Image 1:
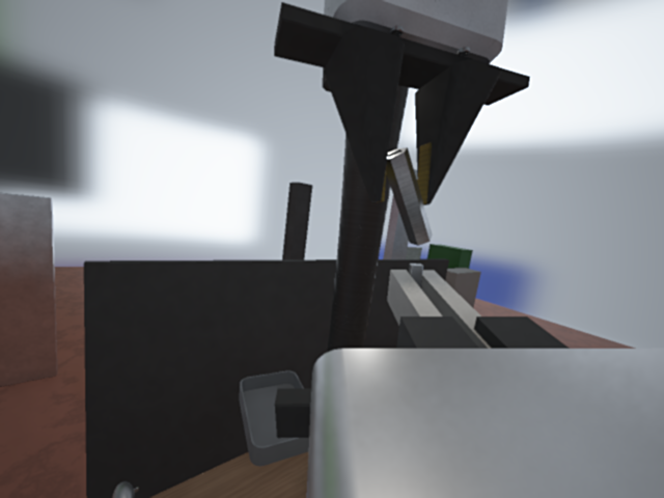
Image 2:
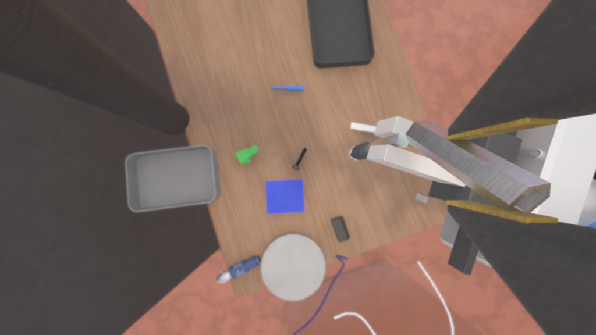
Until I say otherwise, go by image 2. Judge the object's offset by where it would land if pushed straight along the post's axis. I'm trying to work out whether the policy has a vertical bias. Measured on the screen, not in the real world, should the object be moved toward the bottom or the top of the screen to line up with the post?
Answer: Bottom
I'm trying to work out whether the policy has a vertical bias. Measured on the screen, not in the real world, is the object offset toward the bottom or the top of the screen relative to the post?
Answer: Top
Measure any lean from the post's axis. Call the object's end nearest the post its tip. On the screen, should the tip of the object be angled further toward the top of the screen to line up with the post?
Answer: No
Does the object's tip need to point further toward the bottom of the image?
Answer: Yes
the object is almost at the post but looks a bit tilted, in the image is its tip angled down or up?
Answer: its tip is angled up.
